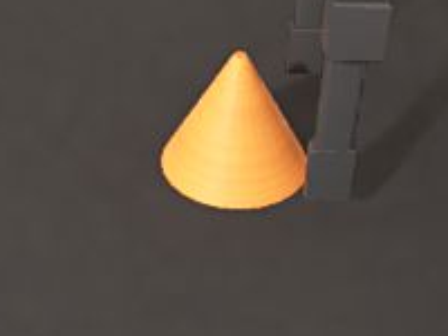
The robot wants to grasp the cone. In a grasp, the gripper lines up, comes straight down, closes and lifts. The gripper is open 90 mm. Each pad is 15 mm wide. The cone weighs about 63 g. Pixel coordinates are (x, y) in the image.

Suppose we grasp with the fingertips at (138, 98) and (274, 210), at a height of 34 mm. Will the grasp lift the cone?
No
